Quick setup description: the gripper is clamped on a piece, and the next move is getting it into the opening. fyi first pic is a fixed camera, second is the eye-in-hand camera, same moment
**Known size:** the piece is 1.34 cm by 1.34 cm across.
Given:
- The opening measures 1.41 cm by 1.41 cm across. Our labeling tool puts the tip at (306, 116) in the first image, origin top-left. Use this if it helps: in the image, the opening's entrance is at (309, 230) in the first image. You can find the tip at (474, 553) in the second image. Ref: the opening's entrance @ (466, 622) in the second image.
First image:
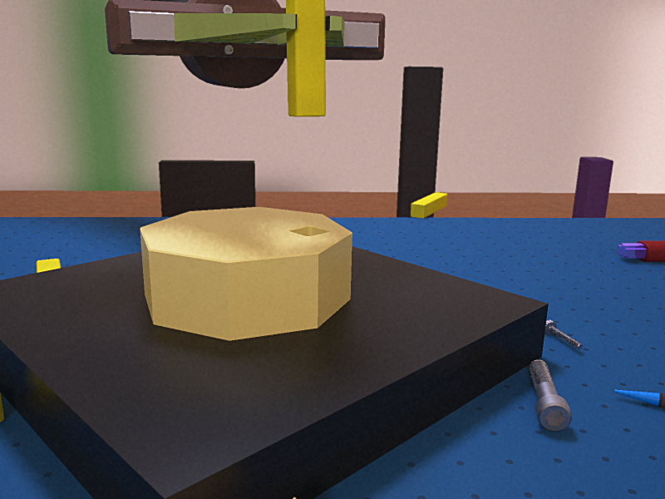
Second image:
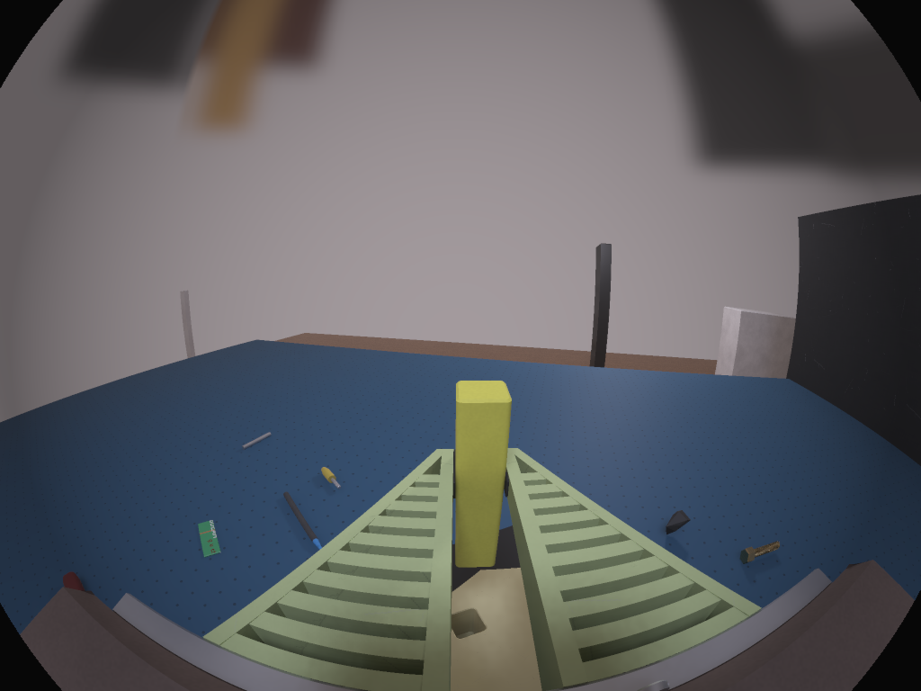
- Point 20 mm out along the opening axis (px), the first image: (309, 187)
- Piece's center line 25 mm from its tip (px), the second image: (477, 504)
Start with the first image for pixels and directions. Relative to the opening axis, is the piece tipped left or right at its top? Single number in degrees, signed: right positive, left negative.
-1
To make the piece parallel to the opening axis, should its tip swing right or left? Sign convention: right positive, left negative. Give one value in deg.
-1
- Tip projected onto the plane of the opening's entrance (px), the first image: (306, 231)
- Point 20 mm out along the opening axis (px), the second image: (467, 601)
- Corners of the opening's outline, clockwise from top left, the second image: (445, 616), (474, 607), (487, 628), (457, 639)
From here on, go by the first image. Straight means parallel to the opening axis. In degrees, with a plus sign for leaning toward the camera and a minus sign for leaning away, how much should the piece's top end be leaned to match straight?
+2°
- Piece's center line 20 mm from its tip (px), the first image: (306, 67)
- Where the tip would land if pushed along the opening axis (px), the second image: (470, 621)
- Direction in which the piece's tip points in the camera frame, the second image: [0.00, 0.97, 0.26]
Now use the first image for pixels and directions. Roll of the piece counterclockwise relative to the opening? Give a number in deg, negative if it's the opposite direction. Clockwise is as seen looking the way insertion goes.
-23
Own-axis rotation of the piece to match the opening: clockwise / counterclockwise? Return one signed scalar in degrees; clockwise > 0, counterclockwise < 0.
-23
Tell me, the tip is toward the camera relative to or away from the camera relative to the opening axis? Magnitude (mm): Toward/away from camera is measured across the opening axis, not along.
Toward, 1.5 mm
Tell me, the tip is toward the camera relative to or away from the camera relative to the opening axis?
Toward
